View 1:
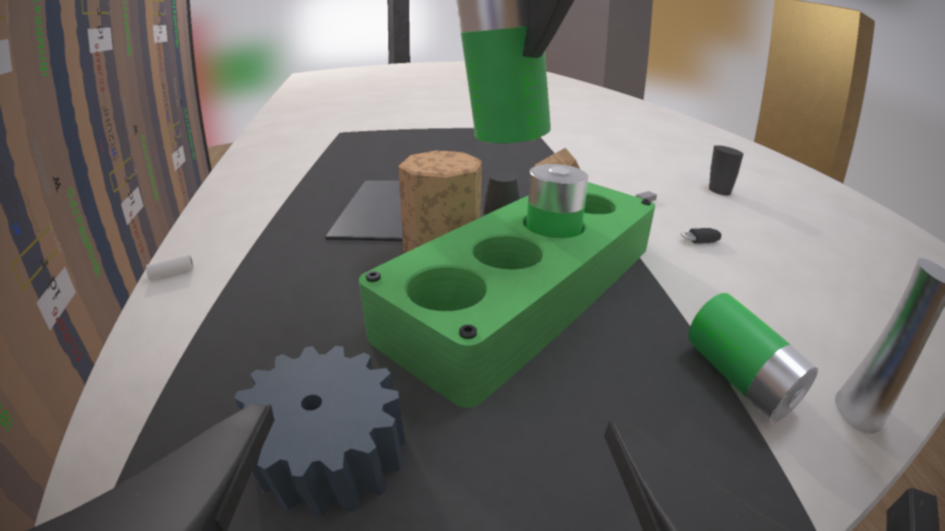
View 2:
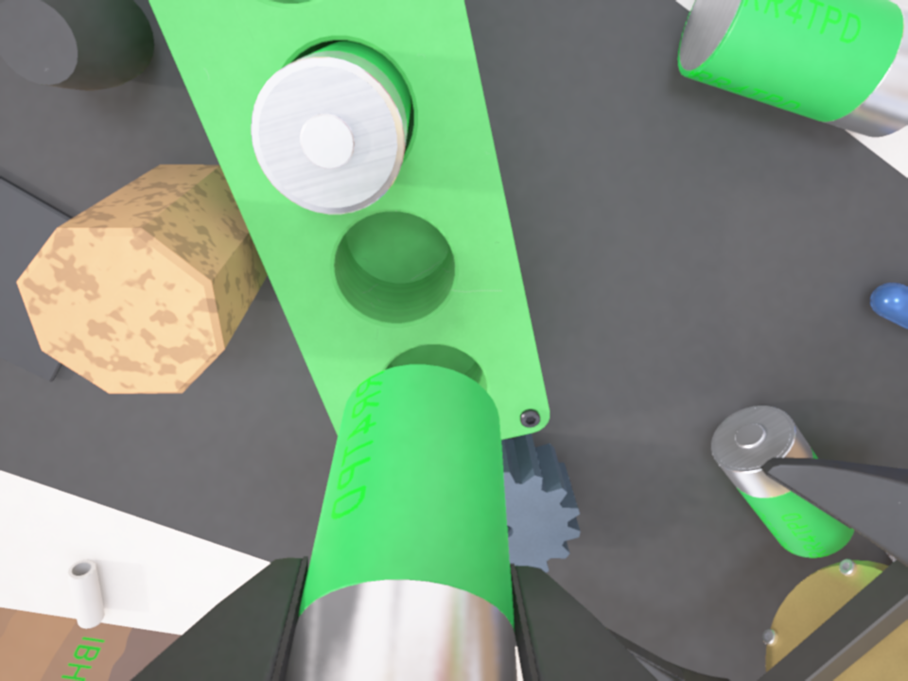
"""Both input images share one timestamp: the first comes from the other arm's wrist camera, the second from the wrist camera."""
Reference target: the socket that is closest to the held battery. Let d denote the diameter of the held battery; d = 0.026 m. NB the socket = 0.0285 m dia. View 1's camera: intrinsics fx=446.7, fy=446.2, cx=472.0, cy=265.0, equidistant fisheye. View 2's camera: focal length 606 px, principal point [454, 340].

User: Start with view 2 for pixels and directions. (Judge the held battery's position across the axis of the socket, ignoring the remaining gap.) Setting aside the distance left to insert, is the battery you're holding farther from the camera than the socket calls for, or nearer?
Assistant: Farther

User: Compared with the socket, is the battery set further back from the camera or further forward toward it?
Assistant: Further back

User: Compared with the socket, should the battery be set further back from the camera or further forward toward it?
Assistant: Further forward

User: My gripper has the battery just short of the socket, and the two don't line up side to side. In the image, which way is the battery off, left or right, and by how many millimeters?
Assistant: Right, 7 mm

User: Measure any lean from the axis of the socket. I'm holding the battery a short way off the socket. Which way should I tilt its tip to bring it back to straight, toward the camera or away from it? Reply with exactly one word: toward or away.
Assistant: away

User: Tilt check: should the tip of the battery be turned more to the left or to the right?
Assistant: left

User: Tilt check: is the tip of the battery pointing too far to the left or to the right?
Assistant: right

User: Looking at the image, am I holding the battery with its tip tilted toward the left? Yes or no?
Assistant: No
